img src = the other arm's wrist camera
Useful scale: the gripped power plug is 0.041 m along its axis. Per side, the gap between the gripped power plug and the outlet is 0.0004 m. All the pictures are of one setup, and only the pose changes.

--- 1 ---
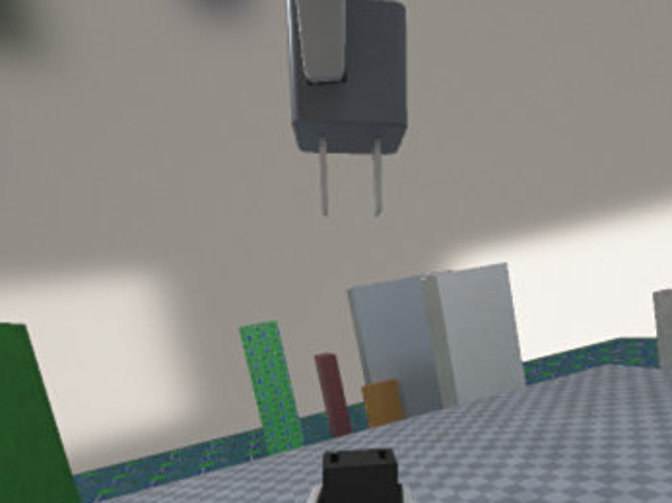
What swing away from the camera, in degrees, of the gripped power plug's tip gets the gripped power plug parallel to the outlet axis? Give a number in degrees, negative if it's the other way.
0.0

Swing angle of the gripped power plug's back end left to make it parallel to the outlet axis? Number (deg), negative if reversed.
0.3

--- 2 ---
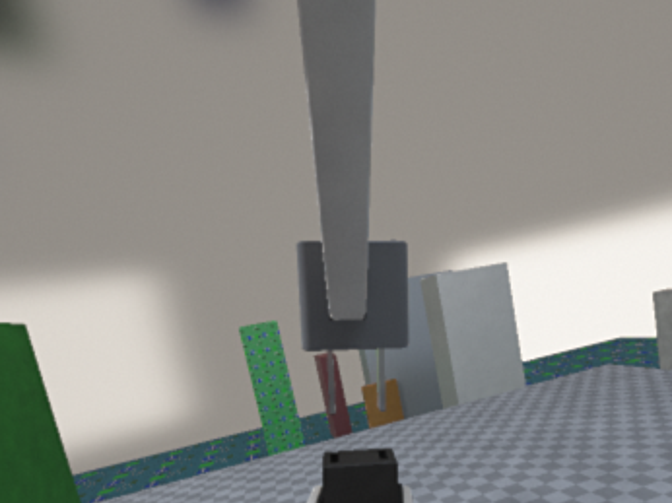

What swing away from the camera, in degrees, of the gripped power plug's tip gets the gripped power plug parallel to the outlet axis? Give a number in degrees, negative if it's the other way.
0.0

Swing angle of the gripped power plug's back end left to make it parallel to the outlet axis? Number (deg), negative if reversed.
0.0

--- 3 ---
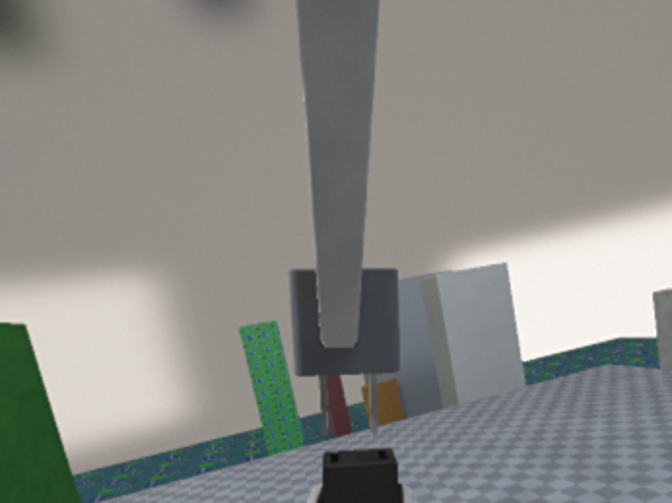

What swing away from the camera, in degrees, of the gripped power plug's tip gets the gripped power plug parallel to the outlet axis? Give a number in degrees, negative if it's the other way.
0.0

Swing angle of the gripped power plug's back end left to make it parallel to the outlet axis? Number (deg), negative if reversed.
0.0

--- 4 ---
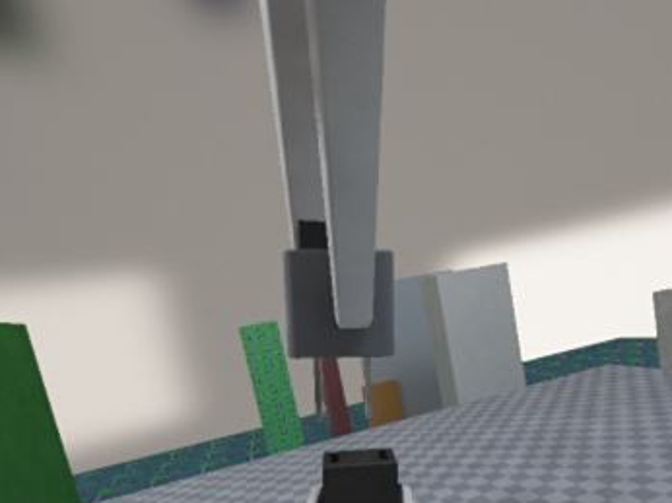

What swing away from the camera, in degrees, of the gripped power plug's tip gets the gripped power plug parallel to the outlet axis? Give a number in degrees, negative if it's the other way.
0.4

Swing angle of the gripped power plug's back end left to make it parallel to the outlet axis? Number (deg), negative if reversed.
0.5

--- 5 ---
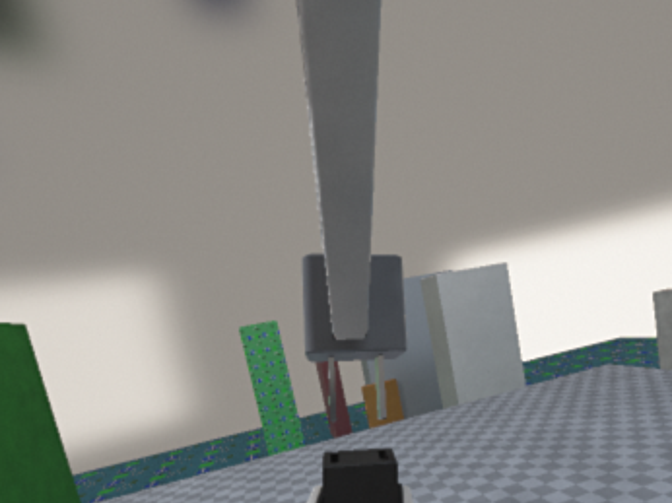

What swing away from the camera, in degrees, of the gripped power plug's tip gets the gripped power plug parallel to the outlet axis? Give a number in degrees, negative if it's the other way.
14.0

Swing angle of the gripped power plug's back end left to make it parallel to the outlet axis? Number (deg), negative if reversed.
-0.5
